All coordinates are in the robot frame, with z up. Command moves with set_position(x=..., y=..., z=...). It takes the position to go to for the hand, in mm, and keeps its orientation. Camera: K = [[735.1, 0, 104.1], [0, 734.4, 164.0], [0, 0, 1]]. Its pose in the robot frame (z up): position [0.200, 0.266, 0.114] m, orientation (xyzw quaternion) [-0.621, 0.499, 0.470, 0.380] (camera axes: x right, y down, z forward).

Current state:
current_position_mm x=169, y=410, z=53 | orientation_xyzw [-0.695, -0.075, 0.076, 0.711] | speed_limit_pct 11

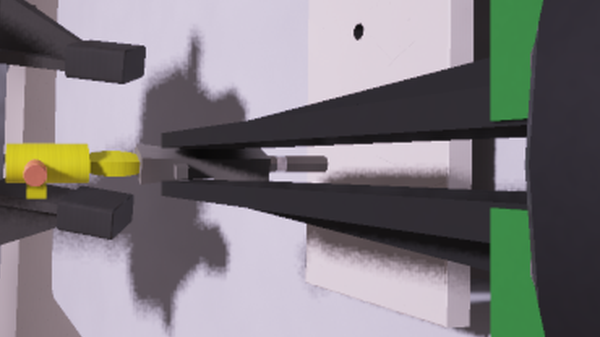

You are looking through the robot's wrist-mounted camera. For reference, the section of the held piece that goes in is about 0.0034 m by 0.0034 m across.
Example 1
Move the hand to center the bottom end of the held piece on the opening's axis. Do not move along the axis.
set_position(x=197, y=422, z=53)
